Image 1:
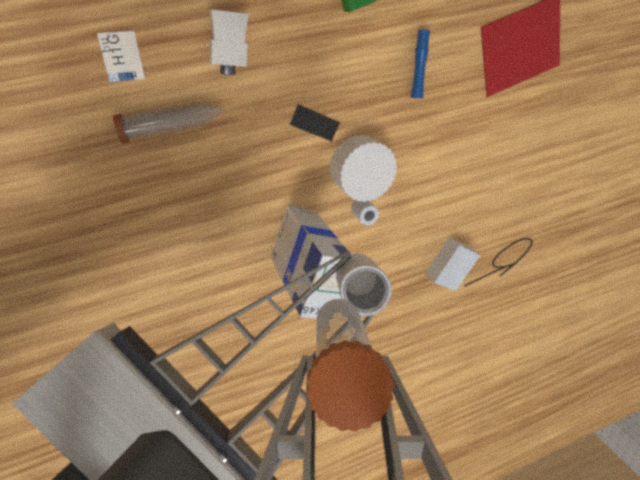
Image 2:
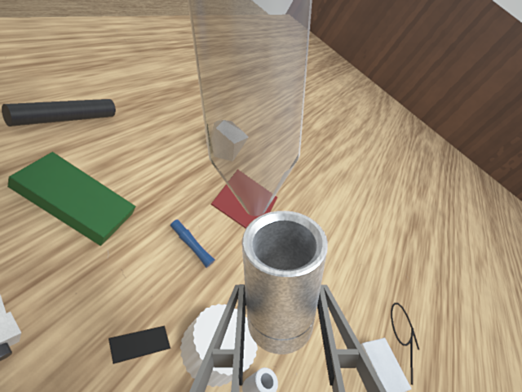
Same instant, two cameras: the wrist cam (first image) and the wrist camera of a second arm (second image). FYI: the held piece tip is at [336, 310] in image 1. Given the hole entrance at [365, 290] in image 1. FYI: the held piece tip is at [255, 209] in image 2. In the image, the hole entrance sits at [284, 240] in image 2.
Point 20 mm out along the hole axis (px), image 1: [370, 300]
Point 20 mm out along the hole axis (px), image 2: [287, 188]
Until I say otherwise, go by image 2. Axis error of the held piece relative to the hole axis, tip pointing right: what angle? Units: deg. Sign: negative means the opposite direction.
0
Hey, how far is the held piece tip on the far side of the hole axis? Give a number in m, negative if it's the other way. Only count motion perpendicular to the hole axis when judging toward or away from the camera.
-0.0136
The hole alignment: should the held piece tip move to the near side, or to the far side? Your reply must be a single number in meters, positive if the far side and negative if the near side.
0.0136
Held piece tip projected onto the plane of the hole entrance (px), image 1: [334, 297]
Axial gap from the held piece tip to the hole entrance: 0.0258 m
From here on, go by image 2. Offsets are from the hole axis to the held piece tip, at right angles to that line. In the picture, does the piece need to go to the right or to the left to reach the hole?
It needs to go to the right.
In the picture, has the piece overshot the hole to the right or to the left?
It has overshot to the left.
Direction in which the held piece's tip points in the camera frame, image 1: [0.00, -0.08, 1.00]
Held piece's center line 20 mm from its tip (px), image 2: [253, 128]
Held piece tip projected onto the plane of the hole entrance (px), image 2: [257, 278]
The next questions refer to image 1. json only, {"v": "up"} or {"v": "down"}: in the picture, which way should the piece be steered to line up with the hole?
{"v": "up"}
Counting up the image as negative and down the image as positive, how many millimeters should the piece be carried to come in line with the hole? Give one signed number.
-3.2 mm
